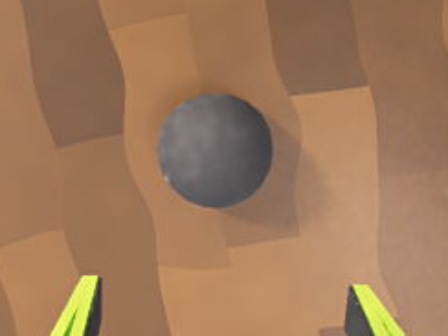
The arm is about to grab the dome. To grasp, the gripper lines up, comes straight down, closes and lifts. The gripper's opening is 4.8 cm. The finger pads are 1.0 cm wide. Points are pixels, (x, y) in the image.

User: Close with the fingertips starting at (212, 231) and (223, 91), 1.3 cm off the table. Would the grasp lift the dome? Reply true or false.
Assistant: false
